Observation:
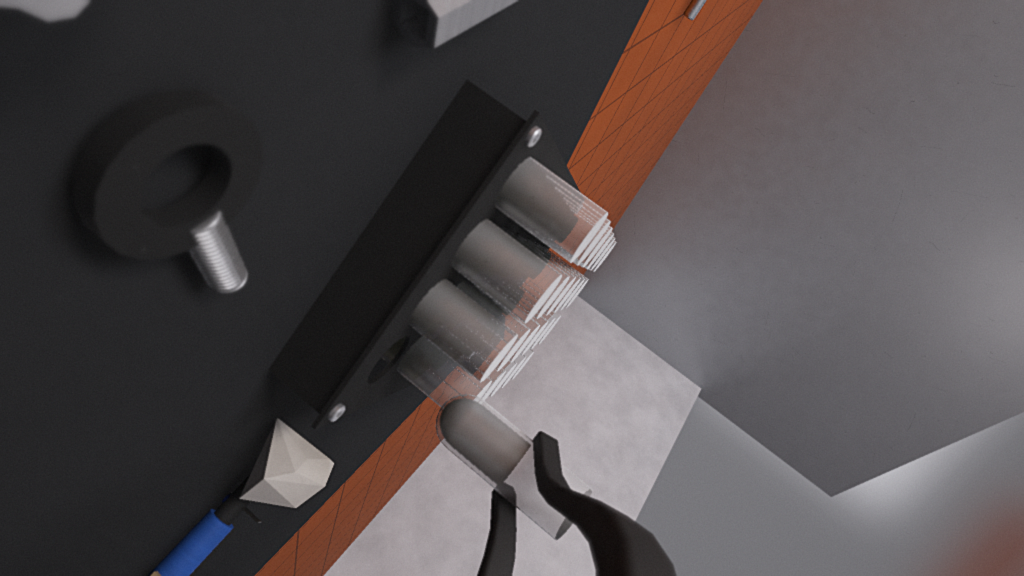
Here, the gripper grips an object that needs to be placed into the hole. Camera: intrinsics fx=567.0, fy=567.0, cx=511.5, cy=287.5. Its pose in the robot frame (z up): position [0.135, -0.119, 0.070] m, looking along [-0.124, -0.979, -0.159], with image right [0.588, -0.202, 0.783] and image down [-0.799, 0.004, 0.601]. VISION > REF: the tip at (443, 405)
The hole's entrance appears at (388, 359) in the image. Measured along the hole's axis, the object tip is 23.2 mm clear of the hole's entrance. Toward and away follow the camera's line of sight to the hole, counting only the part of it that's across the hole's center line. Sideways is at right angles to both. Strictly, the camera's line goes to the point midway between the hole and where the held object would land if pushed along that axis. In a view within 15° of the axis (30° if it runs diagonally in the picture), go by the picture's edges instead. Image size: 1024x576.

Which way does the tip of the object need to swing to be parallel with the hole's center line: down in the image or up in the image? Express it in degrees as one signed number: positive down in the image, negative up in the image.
0
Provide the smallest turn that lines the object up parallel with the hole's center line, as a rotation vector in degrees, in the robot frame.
[0, 0, 0]
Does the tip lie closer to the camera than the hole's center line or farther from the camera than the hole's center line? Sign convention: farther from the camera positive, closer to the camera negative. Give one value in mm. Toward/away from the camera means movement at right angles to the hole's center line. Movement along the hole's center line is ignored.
0
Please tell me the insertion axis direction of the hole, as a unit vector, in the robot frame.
[0.00, 0.00, -1.00]
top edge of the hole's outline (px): (408, 336)
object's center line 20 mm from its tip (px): (492, 446)
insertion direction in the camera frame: [-0.78, -0.60, 0.16]
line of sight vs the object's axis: 83°
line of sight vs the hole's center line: 76°
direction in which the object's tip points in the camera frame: [-0.78, -0.60, 0.16]
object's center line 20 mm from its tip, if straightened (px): (492, 446)
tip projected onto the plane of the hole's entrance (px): (388, 360)
